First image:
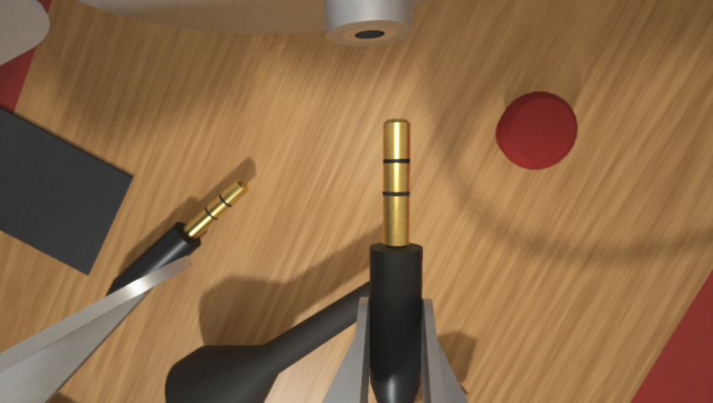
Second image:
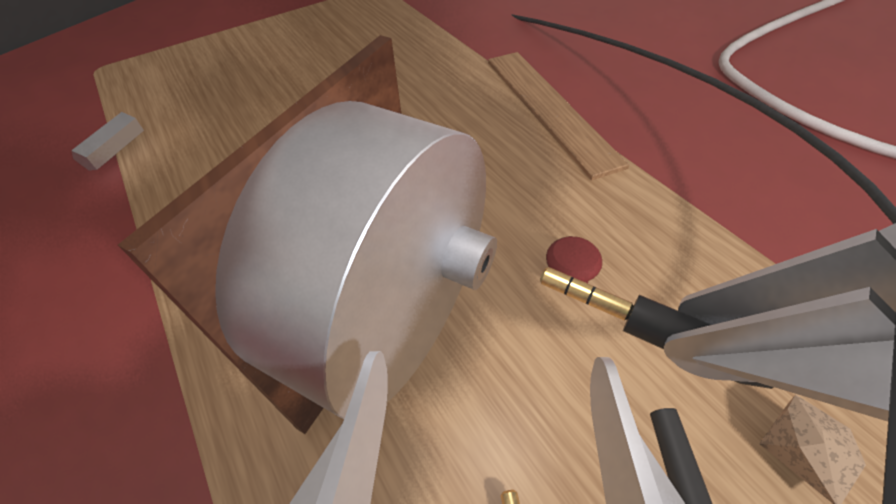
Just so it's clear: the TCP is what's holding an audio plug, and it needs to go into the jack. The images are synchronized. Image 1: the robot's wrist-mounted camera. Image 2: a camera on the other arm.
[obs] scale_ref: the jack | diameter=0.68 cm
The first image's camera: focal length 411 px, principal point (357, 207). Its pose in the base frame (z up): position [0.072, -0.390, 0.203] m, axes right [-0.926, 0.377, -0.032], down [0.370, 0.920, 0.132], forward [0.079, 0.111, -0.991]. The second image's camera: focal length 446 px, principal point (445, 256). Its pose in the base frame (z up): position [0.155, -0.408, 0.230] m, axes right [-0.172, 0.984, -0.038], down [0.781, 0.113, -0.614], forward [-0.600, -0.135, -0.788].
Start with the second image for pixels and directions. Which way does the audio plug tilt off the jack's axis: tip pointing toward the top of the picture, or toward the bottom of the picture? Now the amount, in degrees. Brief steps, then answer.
Tip at (542, 274)
30 mm back along its center line: (630, 312)
If it were straight, that would be at (632, 309)
The difference has a component of 3.4 px toward the bottom of the picture
At about 3.16 px/mm, that's 3.4 / 3.16 = 1.1 mm
Its back end leans asin(1.1 / 30) = 2° that way, so its tip points toward the top of the picture
Answer: up, 2 degrees

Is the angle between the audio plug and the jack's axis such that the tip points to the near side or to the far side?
far side

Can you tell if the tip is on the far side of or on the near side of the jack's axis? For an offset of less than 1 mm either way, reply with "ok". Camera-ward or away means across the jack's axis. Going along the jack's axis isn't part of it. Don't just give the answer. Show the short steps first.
The second image: tip at (542, 274), jack at (485, 264)
The first image: tip at (396, 119), jack at (369, 34)
Let g be the gap along the axis, d the offset away from the second image's camera, and s the offset downward in the second image
s ≈ -3.9 mm
In the second image it looks 19.3 mm out along the axis: 0.97 g + 0.23 d = 19.3
In the first image it looks 5.2 mm across the axis (right is positive): 0.57 d - 0.82 s = 5.2
Solving: g = 19.1 mm, d = 3.5 mm
Answer: far side

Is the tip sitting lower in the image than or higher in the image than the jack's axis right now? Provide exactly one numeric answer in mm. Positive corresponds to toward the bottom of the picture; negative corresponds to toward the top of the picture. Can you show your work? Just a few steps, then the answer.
Tip at (542, 274), jack at (485, 264)
Gap along the axis ≈ 19.1 mm
Pushed straight in, it lands at (491, 254)
Its miss has a component of 11.0 px toward the top of the picture
Scale that way ≈ 2.86 px/mm
Offset = 11.0 / 2.86 = 3.8 mm
Answer: -3.8
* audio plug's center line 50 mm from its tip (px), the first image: (395, 326)
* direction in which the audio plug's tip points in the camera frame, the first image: [-0.01, -0.99, -0.12]
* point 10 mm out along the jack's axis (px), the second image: (512, 274)
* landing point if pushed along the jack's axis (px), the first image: (392, 33)

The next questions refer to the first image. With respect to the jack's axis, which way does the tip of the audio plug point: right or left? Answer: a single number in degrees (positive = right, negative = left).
+3

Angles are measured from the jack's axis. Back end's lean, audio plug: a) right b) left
b

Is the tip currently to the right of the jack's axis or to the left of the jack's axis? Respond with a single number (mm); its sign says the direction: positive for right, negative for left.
+5.2

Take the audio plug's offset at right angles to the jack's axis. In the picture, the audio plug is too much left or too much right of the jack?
Too much right
